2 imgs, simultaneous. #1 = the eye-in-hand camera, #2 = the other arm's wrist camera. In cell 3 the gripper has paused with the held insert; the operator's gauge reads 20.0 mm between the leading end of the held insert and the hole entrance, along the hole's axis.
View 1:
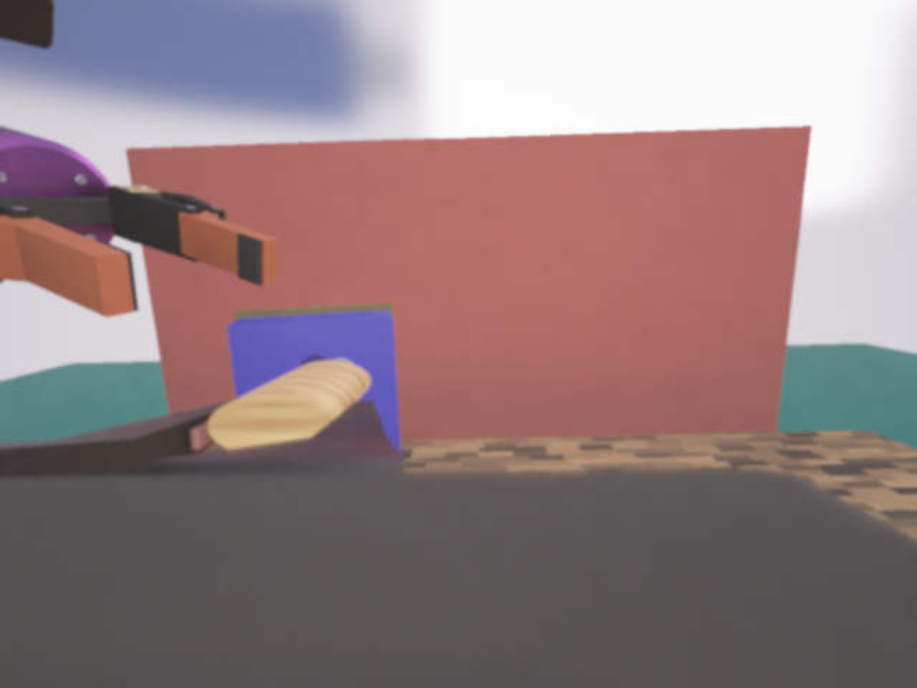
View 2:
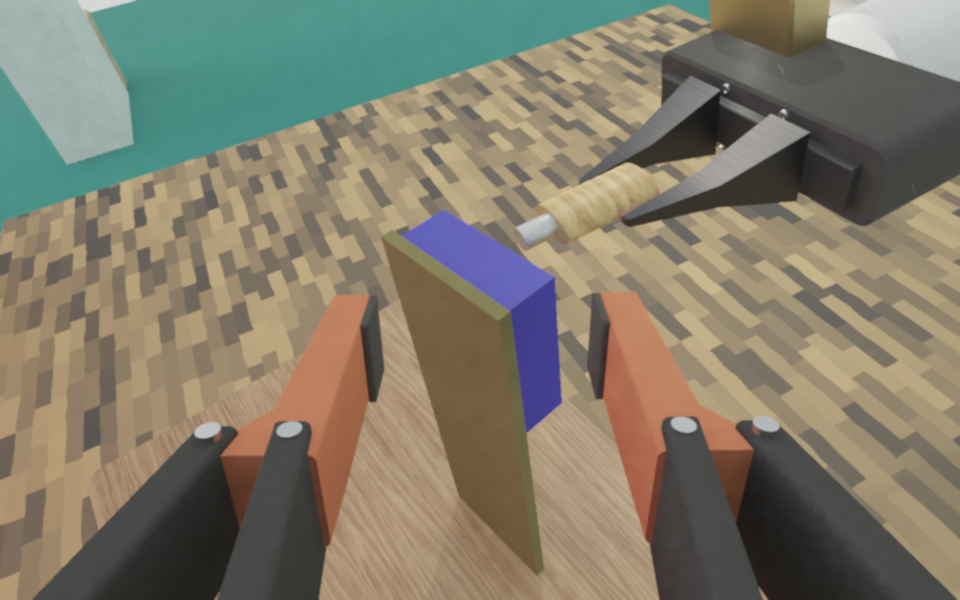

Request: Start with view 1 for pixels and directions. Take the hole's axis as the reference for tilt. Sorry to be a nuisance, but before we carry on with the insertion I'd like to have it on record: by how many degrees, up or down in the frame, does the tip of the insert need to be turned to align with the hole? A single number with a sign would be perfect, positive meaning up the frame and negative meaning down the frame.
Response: +3°
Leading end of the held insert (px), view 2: [520, 239]
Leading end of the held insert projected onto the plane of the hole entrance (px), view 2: [484, 264]
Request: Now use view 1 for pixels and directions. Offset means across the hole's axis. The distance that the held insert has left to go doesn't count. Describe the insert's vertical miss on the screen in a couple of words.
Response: Too far up
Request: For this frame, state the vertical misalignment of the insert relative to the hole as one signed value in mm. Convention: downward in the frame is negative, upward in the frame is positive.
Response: +2 mm
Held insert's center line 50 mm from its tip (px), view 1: [288, 412]
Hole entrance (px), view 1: [315, 367]
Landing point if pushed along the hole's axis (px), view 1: [341, 360]
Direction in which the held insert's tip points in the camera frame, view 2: [-0.88, 0.44, -0.21]
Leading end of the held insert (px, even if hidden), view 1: [342, 372]
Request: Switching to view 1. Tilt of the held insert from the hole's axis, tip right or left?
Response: Right
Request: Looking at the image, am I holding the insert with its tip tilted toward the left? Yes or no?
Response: No
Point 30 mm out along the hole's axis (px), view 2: [554, 241]
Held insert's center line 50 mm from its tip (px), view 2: [620, 191]
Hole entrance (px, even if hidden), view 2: [501, 278]
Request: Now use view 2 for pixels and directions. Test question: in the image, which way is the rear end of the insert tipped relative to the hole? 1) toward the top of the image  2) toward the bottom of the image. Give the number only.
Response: 2
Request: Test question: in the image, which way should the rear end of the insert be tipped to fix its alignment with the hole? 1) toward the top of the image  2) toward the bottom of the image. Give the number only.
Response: 1
